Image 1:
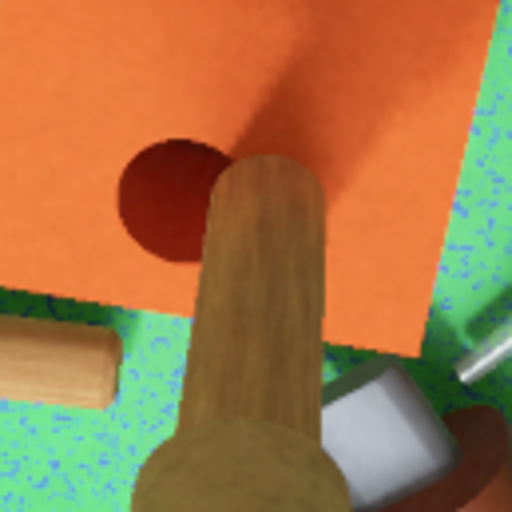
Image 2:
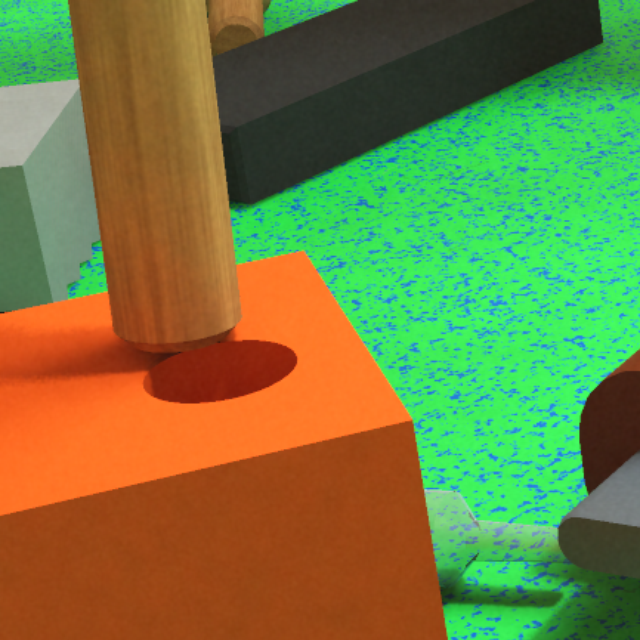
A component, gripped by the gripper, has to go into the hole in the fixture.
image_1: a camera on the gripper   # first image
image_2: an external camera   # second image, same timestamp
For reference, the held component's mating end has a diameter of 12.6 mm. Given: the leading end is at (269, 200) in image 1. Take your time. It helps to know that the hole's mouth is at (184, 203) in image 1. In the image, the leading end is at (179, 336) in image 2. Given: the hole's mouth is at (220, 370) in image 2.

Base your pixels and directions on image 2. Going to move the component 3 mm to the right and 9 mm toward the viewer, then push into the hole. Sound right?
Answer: No. Swing the component's rear end 4 deg to the left and 3 deg toward the viewer, pivoting on its leading end. Then make that move, and slide it straight in.
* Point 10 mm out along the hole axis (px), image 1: (173, 242)
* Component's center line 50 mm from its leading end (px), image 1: (243, 485)
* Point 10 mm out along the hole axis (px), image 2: (201, 274)
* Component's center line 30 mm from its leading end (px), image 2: (141, 37)
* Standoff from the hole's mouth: 1 mm
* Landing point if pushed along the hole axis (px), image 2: (181, 344)
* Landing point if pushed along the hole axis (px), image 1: (270, 197)
